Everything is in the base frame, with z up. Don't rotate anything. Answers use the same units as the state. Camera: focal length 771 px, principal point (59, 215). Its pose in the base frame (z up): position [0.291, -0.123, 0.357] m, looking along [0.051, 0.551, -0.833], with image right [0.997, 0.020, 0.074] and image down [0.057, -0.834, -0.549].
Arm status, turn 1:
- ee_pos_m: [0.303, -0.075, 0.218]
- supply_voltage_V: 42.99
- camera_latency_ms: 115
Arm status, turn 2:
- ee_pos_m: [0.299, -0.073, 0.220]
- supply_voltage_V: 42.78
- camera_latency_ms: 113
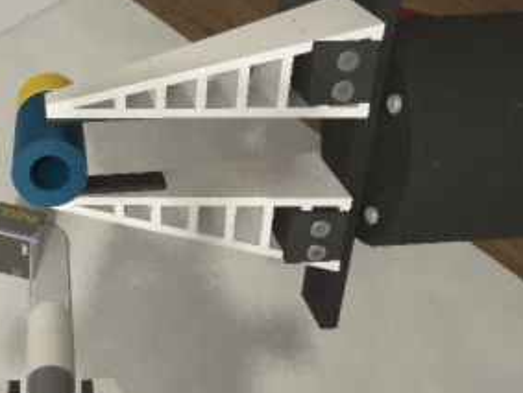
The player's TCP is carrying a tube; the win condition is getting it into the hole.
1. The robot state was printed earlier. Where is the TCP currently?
[0.299, -0.073, 0.220]

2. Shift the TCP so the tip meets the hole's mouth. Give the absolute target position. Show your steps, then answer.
Now at [0.299, -0.073, 0.220]
Move by [0.000, 0.021, -0.007]
x: 0.299 + 0.000 = 0.299
y: -0.073 + 0.021 = -0.052
z: 0.220 - 0.007 = 0.213
So: [0.299, -0.052, 0.213]

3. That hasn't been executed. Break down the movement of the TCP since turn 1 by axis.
[-0.004, 0.002, 0.002]

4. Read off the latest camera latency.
113 ms
